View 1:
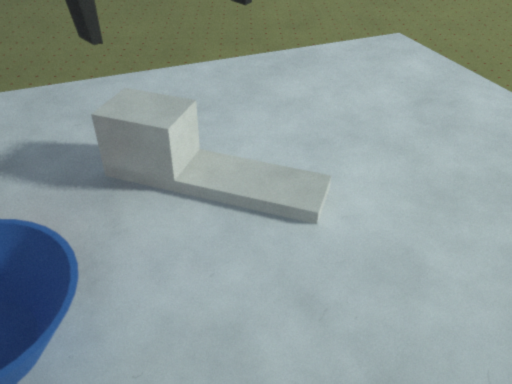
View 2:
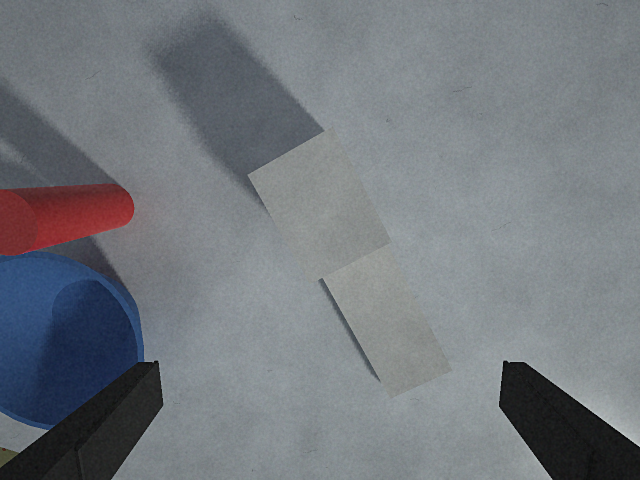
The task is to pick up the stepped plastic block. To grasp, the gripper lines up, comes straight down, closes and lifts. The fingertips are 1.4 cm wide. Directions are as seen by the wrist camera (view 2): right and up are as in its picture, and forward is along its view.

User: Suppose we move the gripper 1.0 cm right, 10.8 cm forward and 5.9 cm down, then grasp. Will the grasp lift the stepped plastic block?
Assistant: No

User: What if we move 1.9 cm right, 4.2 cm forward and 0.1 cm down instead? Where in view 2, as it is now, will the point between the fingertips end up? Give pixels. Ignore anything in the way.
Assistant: [374, 342]

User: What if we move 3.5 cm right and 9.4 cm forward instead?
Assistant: [388, 311]

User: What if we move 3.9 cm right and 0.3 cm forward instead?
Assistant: [465, 379]
